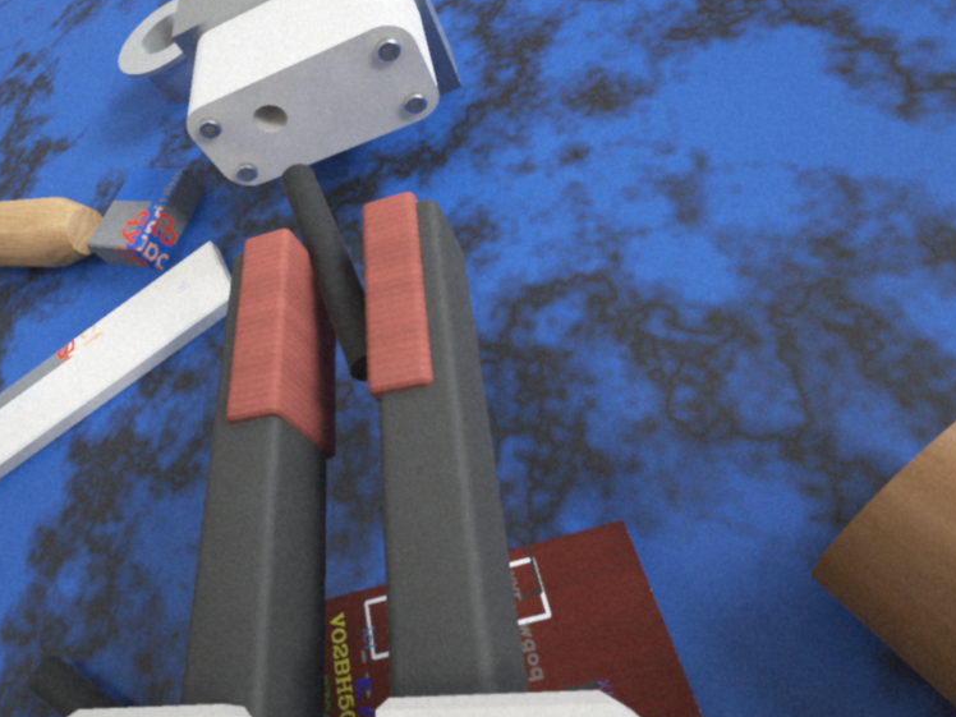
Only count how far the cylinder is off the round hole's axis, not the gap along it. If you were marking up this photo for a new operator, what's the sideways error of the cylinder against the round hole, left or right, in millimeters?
Right, 5.6 mm

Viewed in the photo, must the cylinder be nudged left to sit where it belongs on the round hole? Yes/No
Yes

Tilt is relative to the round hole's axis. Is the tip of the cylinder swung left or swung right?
It's swung left.

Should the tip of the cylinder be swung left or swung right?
It should be swung right.

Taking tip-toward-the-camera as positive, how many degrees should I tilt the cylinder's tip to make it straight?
8 degrees
